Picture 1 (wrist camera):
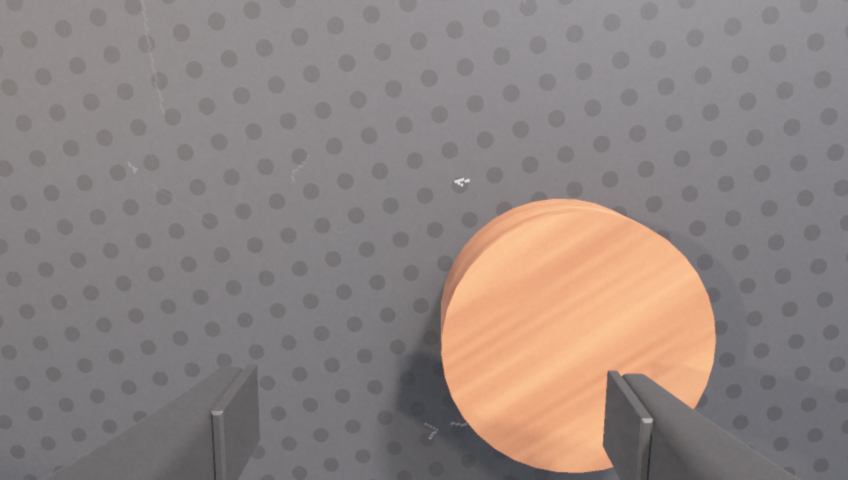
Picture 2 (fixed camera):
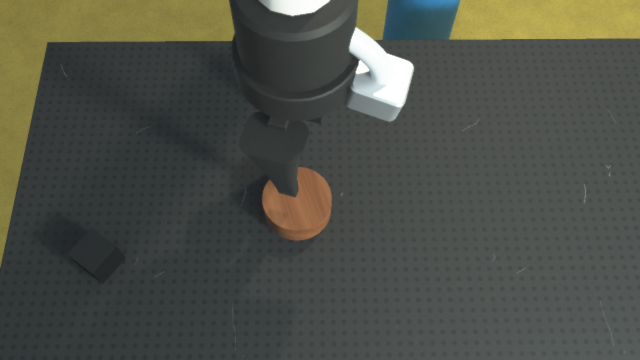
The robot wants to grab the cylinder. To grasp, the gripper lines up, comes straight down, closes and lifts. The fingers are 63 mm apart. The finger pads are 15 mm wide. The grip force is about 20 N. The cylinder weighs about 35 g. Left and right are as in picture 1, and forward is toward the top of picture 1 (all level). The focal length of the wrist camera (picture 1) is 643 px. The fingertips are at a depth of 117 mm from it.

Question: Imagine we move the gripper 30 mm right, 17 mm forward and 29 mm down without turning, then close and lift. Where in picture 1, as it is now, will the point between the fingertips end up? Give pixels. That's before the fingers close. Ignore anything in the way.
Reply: [567, 276]

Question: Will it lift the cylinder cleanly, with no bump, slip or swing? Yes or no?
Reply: Yes

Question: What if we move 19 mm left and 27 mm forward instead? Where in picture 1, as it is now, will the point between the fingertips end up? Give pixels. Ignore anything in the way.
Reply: [321, 258]

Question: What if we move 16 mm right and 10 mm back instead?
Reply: [515, 457]

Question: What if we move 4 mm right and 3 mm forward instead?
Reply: [450, 388]
